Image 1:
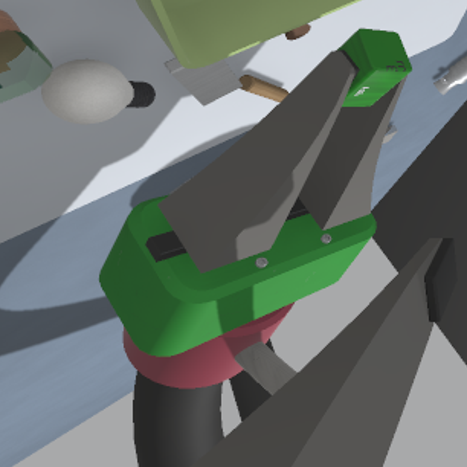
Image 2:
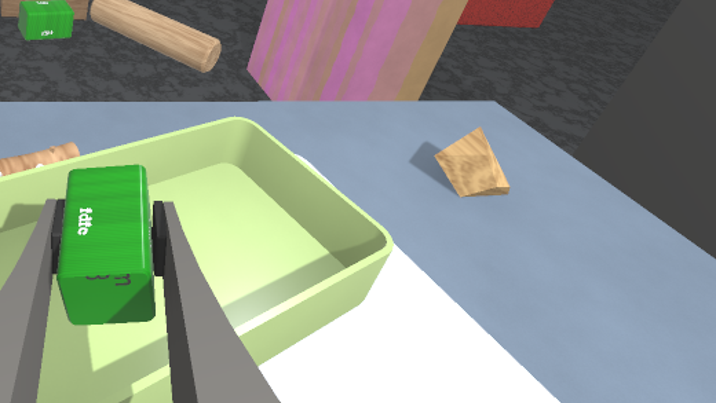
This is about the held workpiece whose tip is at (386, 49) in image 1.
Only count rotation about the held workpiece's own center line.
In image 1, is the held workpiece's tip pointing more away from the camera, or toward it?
Toward

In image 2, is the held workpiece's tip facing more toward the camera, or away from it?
Away

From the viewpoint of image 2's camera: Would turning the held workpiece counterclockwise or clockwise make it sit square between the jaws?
Clockwise

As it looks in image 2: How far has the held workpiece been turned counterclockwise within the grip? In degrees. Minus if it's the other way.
8
